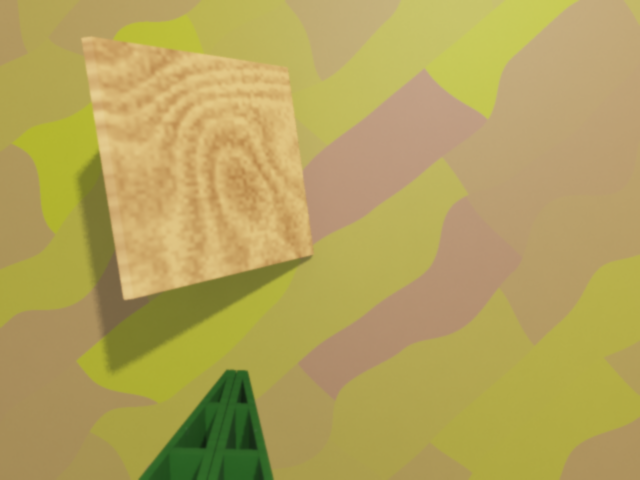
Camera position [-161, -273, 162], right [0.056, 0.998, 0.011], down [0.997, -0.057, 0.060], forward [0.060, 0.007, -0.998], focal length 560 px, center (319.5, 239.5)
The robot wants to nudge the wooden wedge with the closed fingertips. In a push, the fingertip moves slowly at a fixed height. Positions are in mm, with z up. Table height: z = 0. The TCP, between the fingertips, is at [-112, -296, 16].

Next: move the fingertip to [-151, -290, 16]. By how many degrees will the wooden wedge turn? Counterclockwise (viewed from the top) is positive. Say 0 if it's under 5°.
10
